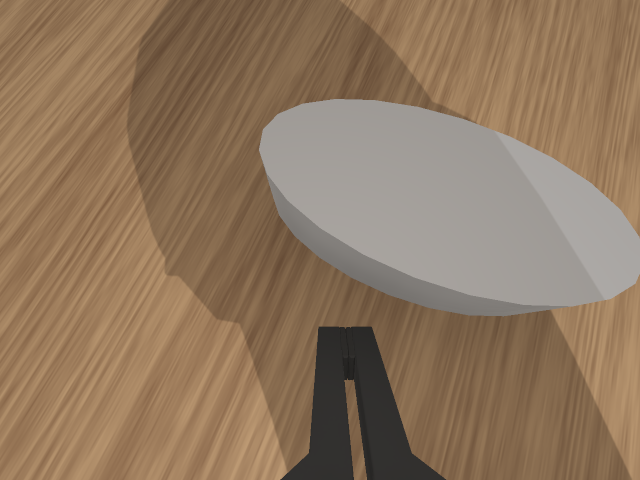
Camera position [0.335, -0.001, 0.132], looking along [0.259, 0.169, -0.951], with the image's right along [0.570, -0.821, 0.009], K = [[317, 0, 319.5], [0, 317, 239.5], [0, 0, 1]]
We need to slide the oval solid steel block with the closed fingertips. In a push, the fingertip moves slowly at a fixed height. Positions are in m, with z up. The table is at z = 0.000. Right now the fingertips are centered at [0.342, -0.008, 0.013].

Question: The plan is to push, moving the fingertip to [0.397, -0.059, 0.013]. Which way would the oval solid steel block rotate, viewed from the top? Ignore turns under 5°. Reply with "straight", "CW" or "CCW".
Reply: CCW

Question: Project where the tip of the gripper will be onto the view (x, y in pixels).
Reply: [539, 294]

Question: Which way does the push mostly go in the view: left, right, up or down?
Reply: right
